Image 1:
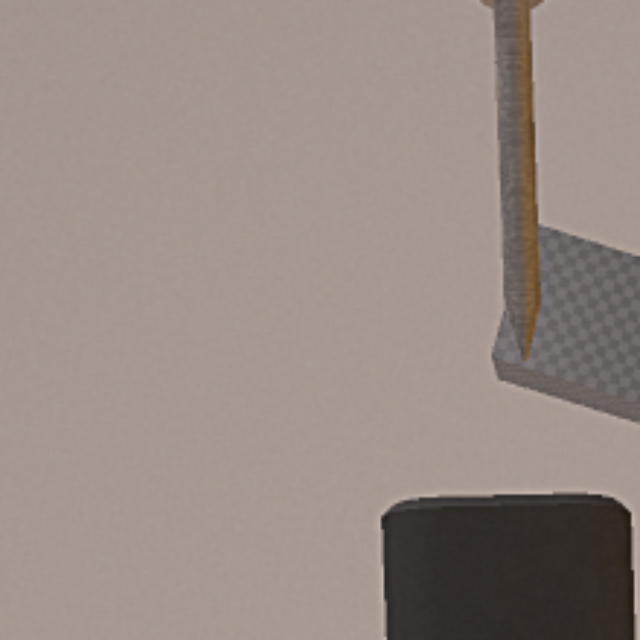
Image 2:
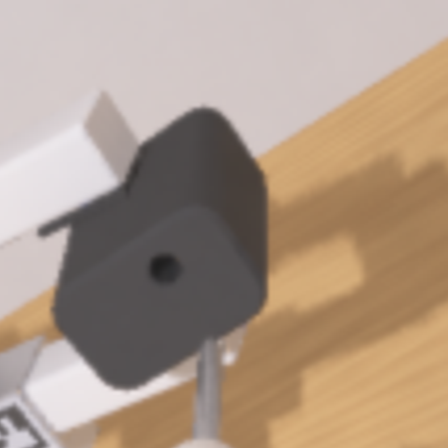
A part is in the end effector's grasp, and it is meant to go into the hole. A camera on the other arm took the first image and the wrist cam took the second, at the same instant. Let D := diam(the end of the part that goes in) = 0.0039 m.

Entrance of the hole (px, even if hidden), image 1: (470, 536)
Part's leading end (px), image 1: (524, 360)
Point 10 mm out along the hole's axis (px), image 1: (467, 438)
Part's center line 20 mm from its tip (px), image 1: (517, 170)
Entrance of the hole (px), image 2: (165, 270)
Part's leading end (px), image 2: (212, 336)
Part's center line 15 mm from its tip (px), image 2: (209, 383)
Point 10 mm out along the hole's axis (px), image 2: (162, 297)
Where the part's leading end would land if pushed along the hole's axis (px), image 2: (215, 281)
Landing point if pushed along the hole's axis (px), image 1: (531, 544)

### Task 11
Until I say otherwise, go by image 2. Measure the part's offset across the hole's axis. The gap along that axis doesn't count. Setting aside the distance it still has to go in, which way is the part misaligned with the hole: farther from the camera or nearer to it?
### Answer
Farther

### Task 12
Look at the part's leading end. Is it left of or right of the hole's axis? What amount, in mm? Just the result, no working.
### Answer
8.3 mm right
